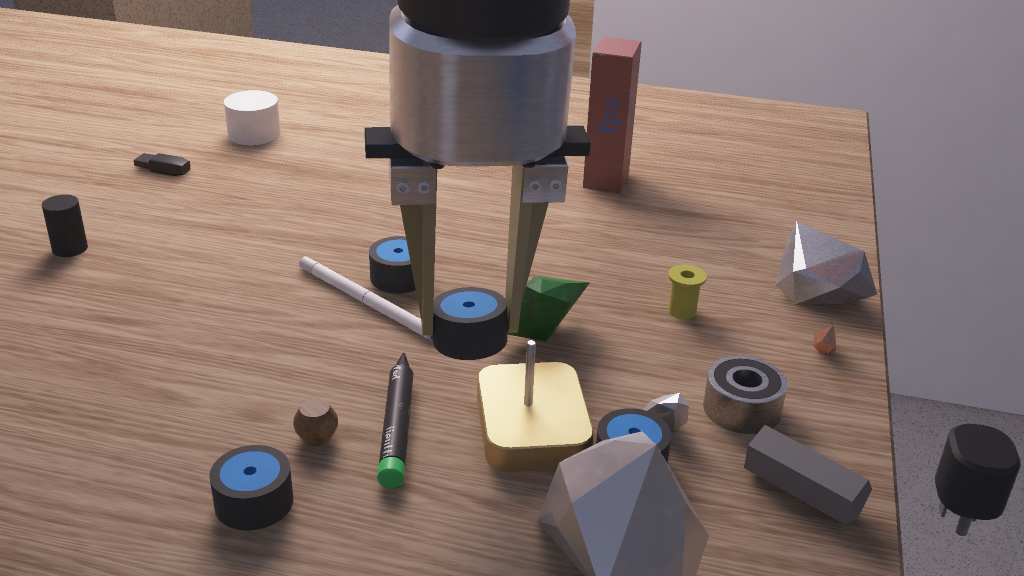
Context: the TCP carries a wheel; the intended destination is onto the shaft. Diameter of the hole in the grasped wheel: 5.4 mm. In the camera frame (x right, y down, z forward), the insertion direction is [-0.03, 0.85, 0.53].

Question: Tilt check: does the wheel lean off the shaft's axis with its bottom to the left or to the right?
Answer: right

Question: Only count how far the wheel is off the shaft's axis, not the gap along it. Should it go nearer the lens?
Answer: No

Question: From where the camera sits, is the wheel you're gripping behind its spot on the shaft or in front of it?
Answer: In front

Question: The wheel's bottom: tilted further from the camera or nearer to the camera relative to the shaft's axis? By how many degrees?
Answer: 5° nearer
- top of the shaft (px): [531, 342]
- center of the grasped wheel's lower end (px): [470, 341]
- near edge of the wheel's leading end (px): [468, 361]
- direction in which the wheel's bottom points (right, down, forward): [0.01, 0.89, 0.46]
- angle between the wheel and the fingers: 10°
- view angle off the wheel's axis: 60°
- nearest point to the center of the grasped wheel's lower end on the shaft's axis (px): [531, 337]
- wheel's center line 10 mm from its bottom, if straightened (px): [470, 323]
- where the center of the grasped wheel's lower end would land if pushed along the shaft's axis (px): [470, 347]
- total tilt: 6°
